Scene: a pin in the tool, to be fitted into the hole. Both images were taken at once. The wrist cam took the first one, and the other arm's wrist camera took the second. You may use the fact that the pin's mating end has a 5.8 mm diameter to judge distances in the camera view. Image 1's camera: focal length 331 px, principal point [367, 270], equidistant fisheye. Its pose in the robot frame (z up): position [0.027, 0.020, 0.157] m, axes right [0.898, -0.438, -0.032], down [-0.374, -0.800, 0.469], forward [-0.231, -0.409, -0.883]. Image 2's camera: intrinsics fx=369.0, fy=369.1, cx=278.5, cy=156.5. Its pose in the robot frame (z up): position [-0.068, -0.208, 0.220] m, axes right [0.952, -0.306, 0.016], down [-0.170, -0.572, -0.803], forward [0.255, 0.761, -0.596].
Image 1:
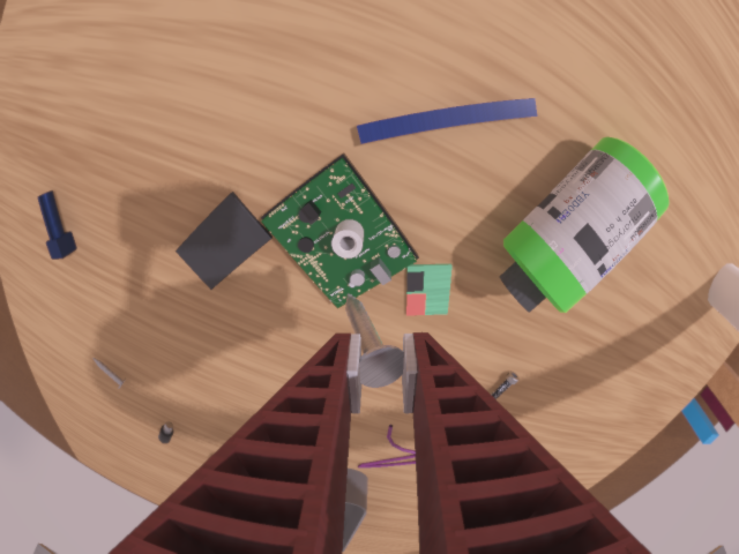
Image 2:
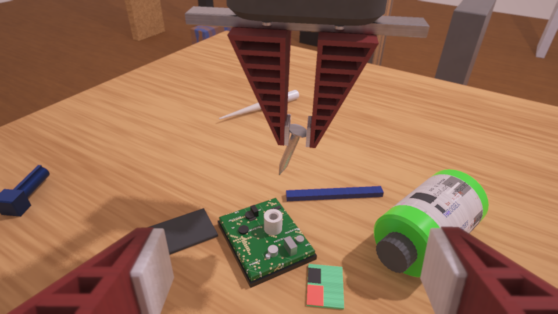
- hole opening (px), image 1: [347, 244]
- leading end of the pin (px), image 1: [348, 294]
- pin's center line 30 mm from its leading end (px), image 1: [373, 350]
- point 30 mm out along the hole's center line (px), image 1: [339, 277]
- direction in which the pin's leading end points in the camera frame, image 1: [-0.26, -0.42, 0.87]
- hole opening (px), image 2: [273, 215]
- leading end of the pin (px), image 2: [279, 174]
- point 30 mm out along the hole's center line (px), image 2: [273, 184]
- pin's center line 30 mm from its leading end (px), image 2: [294, 139]
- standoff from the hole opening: 40 mm
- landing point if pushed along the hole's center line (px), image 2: [278, 217]
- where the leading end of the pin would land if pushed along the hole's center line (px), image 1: [356, 246]

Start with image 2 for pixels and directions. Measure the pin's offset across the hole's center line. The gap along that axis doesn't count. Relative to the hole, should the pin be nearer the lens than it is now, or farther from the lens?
Farther

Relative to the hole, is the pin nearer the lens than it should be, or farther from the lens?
Nearer

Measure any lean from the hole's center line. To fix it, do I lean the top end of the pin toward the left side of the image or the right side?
Left side

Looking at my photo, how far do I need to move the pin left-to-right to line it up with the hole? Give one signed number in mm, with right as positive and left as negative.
-4 mm

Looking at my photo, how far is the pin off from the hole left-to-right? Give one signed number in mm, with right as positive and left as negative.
+4 mm

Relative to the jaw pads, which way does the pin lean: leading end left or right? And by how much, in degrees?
left, 17°
